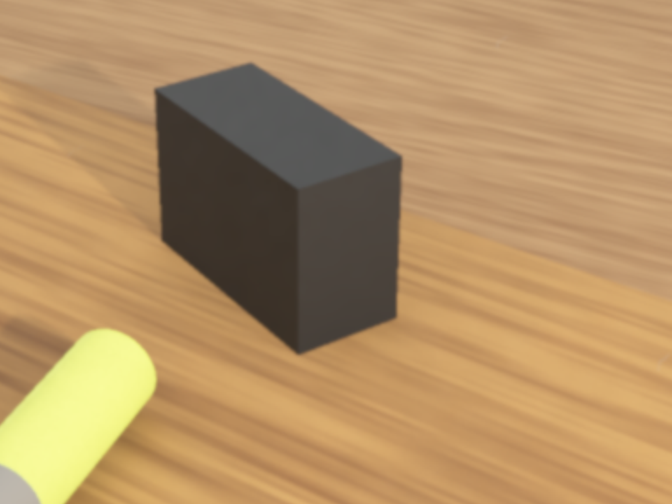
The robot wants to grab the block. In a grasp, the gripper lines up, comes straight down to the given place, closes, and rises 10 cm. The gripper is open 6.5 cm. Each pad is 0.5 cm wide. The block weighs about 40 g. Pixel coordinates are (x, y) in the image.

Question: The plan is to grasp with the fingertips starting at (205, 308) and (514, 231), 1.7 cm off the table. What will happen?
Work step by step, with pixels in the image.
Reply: Way in: clear.
The fingers overlap it by 1.9 cm from their tips.
They meet a corner or a slope.
That's too steep for friction to hold.
Answer: It slips out as the fingers close.
